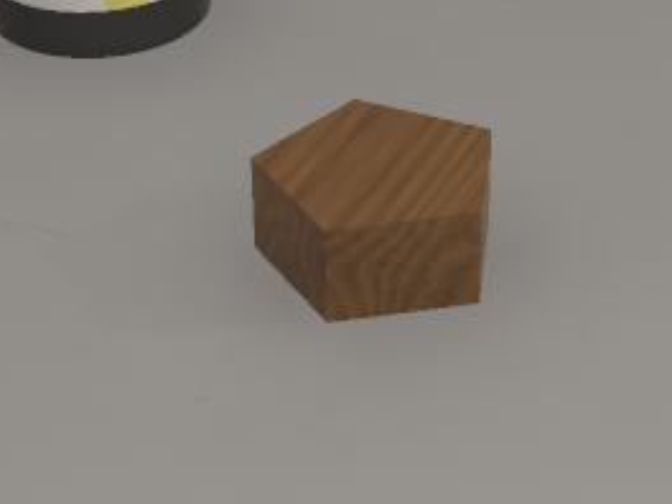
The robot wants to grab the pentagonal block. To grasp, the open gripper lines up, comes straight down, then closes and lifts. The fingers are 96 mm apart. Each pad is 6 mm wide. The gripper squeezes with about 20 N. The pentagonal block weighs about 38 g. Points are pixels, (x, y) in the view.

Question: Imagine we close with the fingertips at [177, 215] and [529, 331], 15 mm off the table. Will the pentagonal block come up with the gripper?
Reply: No.
